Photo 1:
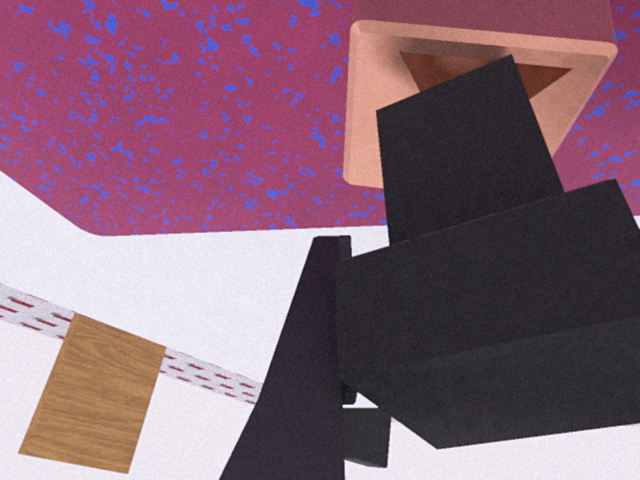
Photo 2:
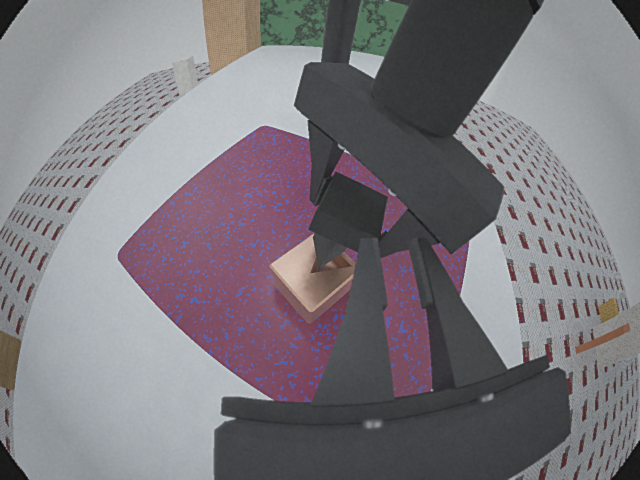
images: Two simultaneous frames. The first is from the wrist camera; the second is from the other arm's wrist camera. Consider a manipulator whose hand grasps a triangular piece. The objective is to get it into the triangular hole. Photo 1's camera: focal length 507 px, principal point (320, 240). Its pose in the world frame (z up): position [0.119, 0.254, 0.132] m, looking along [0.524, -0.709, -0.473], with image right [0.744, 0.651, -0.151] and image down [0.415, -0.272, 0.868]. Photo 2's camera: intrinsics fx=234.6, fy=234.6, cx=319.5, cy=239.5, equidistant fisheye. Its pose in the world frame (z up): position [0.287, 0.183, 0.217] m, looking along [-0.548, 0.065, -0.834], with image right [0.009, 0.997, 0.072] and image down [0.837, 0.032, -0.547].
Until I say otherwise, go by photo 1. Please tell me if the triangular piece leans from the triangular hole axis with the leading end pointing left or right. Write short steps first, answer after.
Leading end at (451, 110)
50 mm back along its center line: (497, 306)
If it were straight, that would be at (443, 319)
The difference has a component of 53.5 px right
At about 6.06 px/mm, that's 53.5 / 6.06 = 8.8 mm
Its back end leans asin(8.8 / 50) = 10° that way, so its leading end points left
=> left

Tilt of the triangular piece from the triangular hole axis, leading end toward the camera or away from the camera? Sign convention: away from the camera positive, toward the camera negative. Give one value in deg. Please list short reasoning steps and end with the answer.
If it were straight, the triangular piece would be seen about 46° from end-on
It's seen about 41° from end-on
Its back end leans 46 - 41 = 5° toward the camera, so its leading end points away from the camera
=> +5

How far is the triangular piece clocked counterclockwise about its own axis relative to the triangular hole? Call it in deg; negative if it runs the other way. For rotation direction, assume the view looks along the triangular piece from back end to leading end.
+29

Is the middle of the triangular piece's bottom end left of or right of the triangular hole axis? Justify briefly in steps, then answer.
Leading end at (451, 110), triangular hole at (472, 96)
Gap along the axis ≈ 4.7 mm
Pushed straight in, it lands at (452, 94)
Its miss has a component of 20.4 px left
Scale that way ≈ 4.55 px/mm
Offset = 20.4 / 4.55 = 4.5 mm
=> left
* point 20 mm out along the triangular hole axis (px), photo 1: (471, 166)
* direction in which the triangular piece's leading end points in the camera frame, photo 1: [0.00, -0.80, 0.59]
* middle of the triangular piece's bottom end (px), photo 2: (325, 252)
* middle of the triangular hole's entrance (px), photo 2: (328, 258)
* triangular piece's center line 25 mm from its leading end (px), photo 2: (334, 237)
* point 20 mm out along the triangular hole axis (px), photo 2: (331, 246)
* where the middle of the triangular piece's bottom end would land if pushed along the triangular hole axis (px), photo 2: (324, 255)
